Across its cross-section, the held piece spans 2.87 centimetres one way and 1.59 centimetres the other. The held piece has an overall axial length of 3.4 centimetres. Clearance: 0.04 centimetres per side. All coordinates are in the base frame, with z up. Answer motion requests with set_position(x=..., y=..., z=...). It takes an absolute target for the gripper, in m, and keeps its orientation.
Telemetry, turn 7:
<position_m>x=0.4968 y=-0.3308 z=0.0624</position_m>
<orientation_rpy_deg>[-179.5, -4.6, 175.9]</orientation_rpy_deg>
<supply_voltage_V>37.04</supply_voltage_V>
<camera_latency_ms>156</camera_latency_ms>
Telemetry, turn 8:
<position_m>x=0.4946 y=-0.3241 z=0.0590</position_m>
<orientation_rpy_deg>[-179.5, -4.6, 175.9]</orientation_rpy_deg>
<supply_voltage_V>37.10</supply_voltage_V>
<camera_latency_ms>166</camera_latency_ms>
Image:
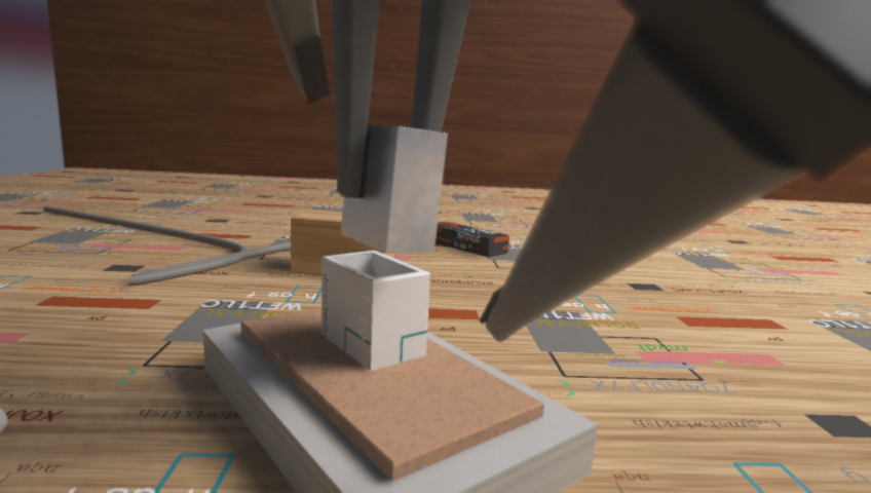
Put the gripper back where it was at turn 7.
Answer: set_position(x=0.4968, y=-0.3308, z=0.0624)
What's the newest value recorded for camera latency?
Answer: 166 ms
